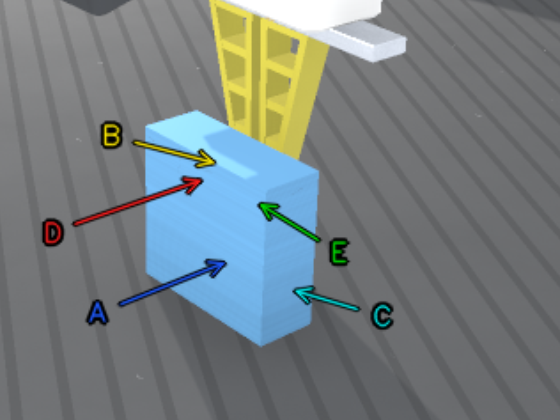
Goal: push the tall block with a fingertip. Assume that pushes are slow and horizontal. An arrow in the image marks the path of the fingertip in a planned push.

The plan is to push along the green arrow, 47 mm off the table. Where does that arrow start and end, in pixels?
From [318, 240] to [261, 205]

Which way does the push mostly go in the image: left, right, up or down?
left

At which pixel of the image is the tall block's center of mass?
[227, 225]

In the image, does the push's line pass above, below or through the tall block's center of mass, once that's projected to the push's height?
Through it

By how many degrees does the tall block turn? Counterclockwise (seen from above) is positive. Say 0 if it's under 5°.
0
